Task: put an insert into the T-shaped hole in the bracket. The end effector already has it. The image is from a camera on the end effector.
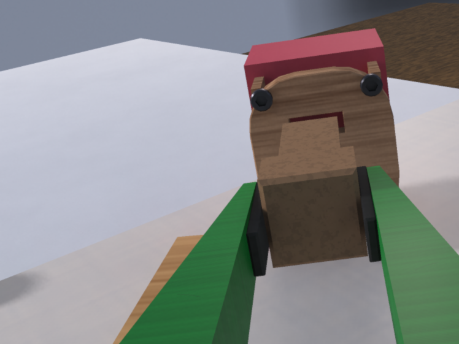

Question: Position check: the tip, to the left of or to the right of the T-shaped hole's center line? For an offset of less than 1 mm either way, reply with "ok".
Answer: Left
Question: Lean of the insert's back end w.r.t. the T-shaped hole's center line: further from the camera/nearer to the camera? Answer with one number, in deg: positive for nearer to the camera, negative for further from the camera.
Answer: 0
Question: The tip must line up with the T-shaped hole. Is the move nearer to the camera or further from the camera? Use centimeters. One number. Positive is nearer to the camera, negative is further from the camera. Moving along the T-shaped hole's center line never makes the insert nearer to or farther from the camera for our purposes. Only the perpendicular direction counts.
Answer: -0.70
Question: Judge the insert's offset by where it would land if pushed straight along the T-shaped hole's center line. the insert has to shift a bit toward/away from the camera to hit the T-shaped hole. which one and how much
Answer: away, 7.0 mm
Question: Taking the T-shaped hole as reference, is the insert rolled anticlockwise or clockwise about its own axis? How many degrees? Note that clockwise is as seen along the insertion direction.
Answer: 0 degrees
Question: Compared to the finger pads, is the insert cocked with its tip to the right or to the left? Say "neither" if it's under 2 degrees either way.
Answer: neither
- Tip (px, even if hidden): x=313, y=144
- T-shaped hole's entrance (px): x=319, y=140
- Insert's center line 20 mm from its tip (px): x=313, y=172
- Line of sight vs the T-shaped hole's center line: 19 degrees
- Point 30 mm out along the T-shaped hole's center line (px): x=319, y=177
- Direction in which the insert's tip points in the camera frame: [0.00, -0.34, 0.94]
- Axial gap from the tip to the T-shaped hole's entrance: 2.41 cm
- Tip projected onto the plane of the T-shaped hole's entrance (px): x=313, y=118
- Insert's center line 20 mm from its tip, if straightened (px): x=313, y=171
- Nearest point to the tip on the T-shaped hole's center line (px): x=319, y=169
